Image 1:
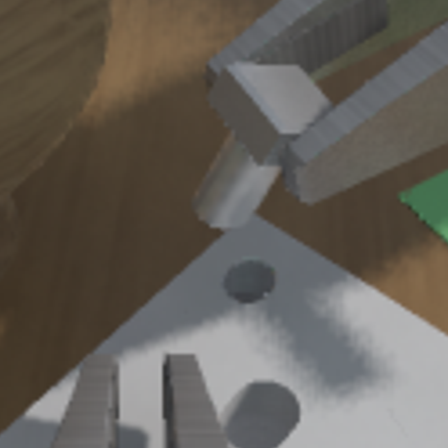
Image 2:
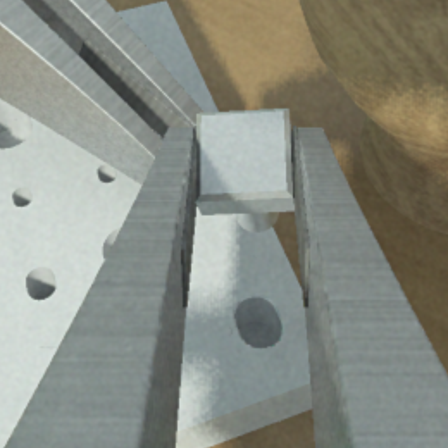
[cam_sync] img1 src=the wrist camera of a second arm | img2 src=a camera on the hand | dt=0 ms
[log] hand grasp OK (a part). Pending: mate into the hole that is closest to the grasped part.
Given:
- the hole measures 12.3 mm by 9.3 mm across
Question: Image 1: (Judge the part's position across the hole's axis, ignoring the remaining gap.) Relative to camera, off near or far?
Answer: Near

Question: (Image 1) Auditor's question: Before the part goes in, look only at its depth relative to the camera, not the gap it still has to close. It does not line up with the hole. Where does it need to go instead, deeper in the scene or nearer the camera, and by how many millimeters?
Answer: Deeper in the scene, 7.9 mm

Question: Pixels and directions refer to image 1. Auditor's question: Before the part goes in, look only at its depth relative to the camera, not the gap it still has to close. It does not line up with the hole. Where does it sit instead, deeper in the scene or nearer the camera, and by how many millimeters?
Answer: Nearer the camera, 7.9 mm

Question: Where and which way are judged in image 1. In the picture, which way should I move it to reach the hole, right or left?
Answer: right

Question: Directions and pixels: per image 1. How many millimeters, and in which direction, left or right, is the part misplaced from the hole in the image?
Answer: 8.3 mm, left

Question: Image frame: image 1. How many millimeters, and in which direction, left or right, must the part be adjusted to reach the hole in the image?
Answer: 8.3 mm, right

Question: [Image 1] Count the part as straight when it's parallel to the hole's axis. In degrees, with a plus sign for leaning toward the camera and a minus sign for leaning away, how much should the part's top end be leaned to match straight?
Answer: +7.7°

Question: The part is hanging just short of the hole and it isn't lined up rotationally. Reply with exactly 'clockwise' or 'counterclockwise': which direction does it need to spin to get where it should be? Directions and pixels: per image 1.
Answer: counterclockwise

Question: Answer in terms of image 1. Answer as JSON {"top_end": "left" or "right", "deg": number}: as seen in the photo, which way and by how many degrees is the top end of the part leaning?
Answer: {"top_end": "right", "deg": 17.1}

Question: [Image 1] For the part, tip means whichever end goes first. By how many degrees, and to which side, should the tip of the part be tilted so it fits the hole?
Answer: 17.1° to the right
